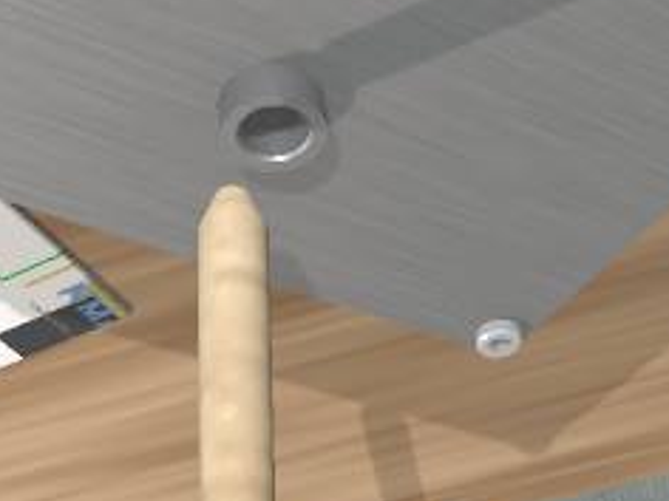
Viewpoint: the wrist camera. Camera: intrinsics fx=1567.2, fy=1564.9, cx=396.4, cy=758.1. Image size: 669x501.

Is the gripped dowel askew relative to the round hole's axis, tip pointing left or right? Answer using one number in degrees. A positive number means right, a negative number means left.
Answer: 3.5

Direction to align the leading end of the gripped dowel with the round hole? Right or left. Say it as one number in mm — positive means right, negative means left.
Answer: 4

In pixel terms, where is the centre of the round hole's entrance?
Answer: (274, 134)

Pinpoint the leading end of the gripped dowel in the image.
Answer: (233, 199)

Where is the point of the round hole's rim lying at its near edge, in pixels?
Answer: (272, 108)

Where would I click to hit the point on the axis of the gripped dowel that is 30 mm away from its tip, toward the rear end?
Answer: (236, 473)

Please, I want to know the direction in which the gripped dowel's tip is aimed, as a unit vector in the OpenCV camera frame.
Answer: [-0.05, -0.93, 0.38]

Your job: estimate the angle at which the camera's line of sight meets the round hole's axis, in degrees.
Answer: 48.0°

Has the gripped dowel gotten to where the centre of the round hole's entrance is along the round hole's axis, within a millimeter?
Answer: No

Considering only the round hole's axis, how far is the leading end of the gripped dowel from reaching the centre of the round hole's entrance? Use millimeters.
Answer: 7 mm

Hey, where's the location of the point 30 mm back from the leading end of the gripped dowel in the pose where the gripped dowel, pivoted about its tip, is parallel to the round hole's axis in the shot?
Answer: (259, 479)

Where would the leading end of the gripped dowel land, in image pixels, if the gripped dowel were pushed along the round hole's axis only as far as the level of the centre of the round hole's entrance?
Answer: (227, 140)
